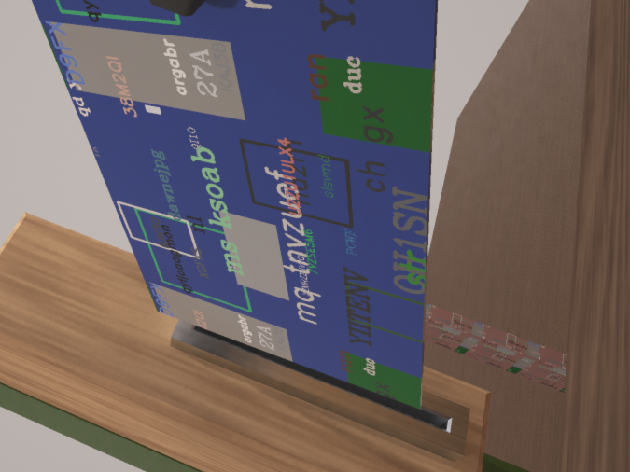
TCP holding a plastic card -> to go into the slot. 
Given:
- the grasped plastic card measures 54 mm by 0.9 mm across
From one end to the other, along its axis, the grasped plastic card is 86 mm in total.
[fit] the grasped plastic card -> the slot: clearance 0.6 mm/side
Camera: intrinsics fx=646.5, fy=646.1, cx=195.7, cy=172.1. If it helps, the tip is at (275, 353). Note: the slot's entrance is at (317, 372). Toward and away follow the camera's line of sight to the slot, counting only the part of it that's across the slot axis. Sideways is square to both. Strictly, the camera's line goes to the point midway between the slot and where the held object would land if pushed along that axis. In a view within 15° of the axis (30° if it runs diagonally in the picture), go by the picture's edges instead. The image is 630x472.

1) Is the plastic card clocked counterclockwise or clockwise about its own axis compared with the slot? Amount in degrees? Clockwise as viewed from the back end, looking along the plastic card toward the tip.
7.8 deg clockwise

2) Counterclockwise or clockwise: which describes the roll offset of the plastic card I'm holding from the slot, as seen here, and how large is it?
Clockwise, 7.8°.

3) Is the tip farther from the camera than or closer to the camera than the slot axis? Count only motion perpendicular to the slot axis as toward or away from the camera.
Closer

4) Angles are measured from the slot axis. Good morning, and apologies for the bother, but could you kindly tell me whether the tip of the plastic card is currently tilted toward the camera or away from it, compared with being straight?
Toward

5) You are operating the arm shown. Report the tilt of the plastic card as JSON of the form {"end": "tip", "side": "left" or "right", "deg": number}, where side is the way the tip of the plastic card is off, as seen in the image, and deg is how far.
{"end": "tip", "side": "right", "deg": 19.7}

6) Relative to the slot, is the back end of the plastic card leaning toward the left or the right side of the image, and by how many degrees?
Toward the left side, 19.7 degrees

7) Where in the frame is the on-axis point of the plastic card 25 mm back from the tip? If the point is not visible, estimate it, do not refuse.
(256, 268)

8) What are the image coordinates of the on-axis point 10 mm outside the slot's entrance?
(328, 355)

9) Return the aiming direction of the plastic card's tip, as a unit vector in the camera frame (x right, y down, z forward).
[0.20, 0.74, 0.64]

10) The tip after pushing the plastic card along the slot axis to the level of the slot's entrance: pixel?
(263, 380)

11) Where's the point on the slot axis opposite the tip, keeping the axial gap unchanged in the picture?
(335, 344)

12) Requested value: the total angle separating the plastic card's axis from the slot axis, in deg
19.9
